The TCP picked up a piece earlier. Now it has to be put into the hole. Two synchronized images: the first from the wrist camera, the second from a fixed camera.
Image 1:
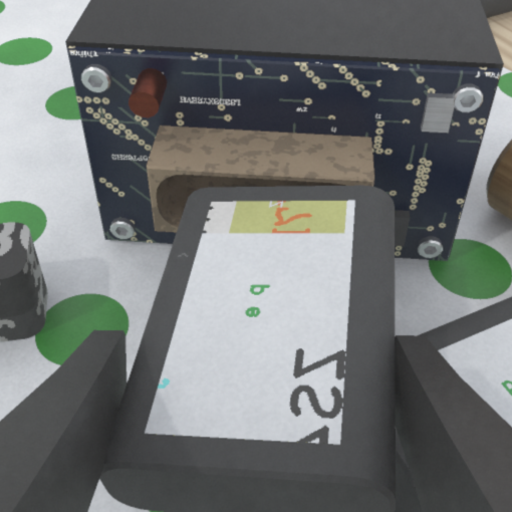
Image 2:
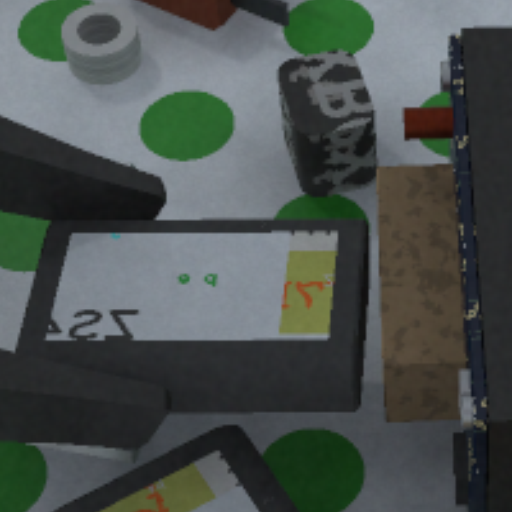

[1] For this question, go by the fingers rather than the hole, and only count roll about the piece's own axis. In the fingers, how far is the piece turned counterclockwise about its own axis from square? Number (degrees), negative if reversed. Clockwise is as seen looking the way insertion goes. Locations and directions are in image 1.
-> +9

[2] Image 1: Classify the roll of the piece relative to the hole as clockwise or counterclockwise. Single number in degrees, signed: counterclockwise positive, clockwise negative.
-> +8

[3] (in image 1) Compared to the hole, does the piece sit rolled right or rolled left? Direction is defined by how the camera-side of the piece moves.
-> Left

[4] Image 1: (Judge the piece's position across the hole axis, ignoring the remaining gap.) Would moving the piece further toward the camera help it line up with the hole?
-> No

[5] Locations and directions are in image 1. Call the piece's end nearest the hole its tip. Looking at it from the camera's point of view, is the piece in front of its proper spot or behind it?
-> front

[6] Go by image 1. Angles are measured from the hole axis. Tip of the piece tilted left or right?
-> Right

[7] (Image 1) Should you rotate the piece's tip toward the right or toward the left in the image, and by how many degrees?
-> Toward the left, 4°

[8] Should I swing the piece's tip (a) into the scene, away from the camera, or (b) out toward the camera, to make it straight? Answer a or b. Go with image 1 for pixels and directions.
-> a
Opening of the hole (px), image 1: (259, 207)
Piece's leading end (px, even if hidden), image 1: (288, 211)
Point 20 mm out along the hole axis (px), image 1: (250, 278)
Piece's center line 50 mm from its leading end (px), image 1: (251, 439)
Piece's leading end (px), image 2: (363, 312)
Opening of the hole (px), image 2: (380, 292)
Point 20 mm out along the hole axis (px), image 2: (271, 296)
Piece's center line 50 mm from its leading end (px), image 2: (87, 313)
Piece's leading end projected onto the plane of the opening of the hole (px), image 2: (381, 311)
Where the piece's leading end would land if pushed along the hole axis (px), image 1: (289, 200)

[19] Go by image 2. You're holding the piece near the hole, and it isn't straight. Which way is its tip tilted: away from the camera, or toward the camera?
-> toward
